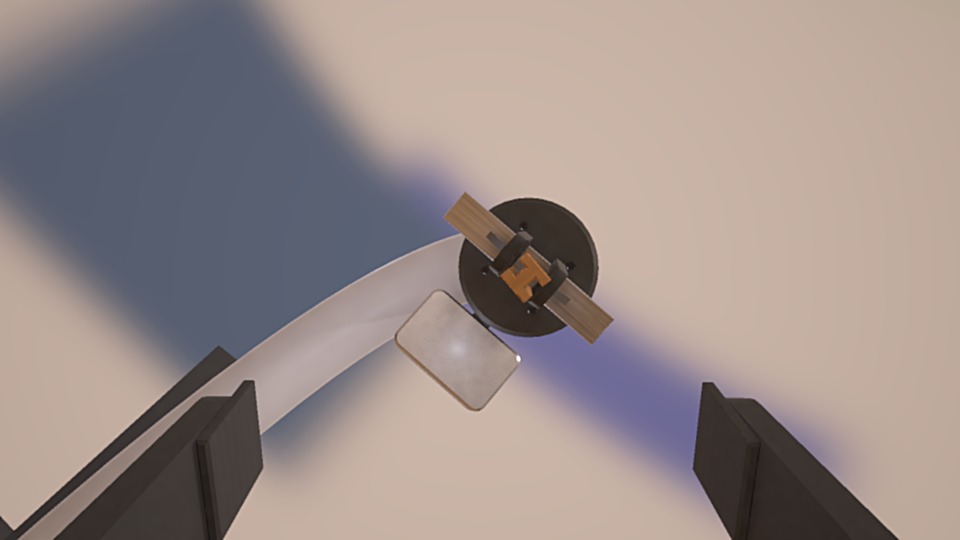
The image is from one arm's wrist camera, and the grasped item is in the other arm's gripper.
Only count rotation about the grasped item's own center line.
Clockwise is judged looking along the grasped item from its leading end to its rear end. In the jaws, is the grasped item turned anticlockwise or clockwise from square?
Clockwise
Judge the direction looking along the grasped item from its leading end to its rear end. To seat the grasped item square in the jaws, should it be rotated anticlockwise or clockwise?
Anticlockwise
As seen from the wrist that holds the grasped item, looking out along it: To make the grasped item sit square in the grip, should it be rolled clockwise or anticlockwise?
Clockwise
